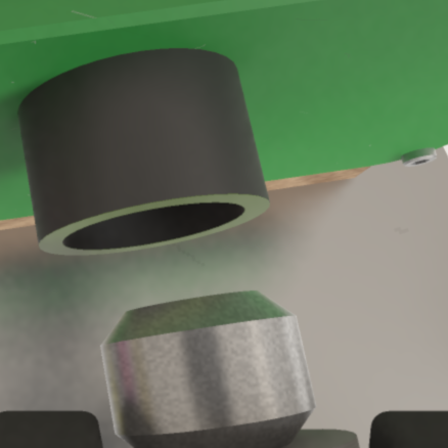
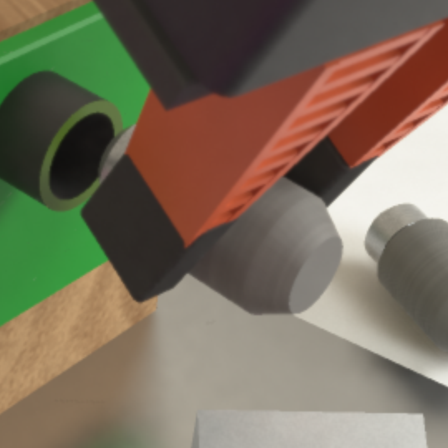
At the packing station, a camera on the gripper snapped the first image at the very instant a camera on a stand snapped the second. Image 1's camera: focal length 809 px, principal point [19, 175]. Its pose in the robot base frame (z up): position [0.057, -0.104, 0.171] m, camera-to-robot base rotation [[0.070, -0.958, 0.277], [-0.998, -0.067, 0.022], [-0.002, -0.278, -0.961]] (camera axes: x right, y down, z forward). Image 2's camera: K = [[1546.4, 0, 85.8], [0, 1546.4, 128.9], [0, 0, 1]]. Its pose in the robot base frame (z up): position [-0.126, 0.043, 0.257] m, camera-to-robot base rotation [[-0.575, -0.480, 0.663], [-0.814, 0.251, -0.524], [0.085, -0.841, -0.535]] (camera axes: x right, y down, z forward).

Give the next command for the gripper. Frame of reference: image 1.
Tilt the held part's tail end 2° nearer to the camera, pivoting on its leading end. Move the held part 2.3 mm to the left and 3.6 mm further from the camera. Then slide it straight in.
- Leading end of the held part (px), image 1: [190, 302]
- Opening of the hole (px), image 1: [152, 227]
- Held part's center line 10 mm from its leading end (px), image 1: [210, 406]
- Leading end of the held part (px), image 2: [121, 155]
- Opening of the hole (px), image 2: [82, 156]
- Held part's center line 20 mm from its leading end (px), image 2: [200, 203]
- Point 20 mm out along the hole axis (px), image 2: [158, 200]
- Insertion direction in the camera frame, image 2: [-0.74, -0.41, 0.53]
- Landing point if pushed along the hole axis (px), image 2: [88, 137]
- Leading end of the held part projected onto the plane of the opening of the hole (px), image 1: [172, 217]
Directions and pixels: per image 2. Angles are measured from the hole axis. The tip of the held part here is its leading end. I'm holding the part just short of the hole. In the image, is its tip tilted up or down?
Up
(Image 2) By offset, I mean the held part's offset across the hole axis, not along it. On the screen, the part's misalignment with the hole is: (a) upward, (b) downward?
(a) upward
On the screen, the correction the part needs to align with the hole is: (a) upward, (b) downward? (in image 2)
(b) downward
